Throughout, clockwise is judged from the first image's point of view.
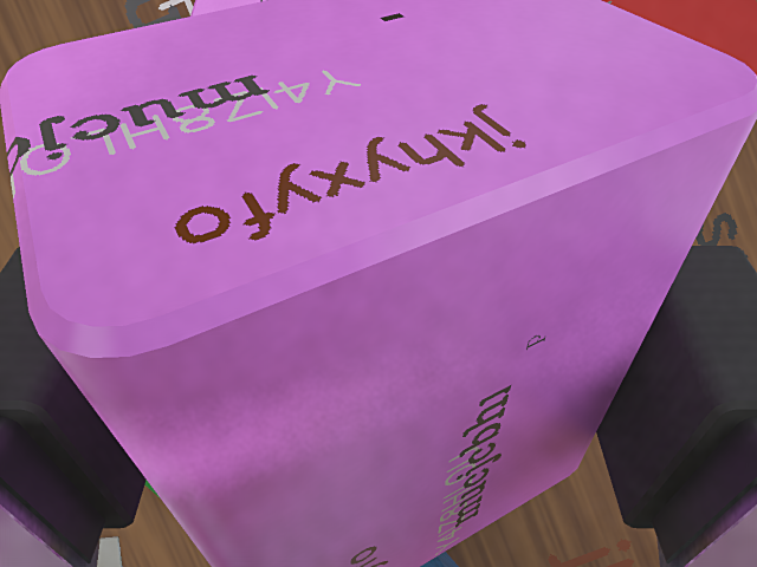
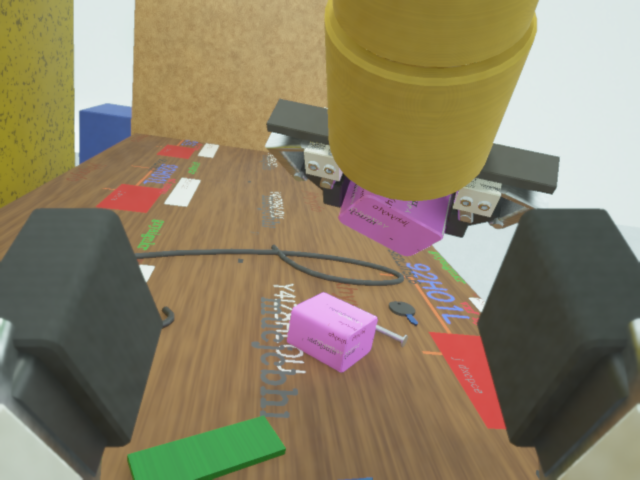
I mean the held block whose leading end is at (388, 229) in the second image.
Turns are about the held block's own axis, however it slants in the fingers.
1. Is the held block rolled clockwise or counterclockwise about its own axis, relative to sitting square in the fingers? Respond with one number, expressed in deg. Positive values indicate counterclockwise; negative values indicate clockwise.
+28.5

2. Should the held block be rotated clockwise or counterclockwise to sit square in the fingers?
clockwise
